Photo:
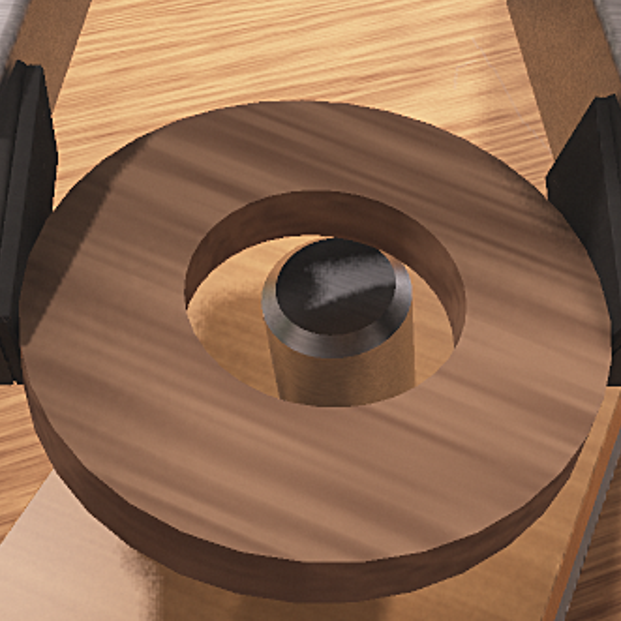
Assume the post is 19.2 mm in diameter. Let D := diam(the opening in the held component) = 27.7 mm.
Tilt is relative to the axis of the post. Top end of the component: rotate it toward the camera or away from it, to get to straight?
Toward
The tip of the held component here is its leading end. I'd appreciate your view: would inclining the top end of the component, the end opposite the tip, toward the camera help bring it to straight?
Yes
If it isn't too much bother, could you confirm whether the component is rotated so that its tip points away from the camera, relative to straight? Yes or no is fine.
No
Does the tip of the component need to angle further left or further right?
Further right
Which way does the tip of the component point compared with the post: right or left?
Left
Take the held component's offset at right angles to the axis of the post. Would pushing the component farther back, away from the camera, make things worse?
No
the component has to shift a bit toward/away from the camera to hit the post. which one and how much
away, 21 mm
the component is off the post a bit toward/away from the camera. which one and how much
toward, 21 mm
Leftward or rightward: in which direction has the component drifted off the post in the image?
Leftward
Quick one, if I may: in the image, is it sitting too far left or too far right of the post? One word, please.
left
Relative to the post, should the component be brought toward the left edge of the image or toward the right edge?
It should be brought toward the right edge.
